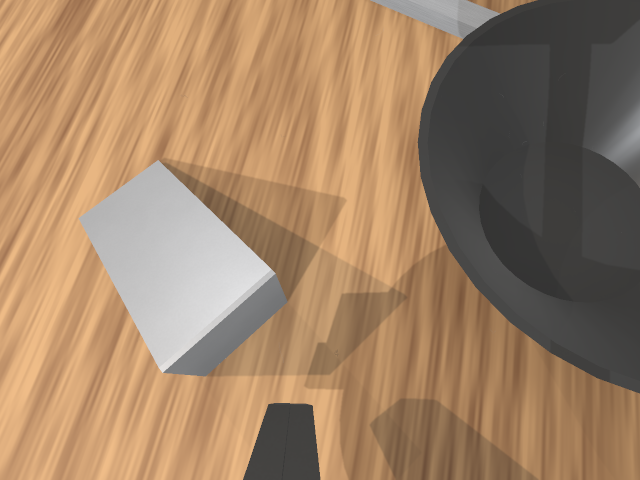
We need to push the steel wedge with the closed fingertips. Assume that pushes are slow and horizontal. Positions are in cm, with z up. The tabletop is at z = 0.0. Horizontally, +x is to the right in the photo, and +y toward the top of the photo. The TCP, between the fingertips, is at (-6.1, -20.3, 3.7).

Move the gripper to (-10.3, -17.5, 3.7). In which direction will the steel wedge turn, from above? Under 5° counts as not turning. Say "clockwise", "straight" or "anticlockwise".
clockwise

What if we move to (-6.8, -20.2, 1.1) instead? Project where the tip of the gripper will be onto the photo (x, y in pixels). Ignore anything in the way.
(280, 405)

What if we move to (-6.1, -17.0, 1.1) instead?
(298, 321)
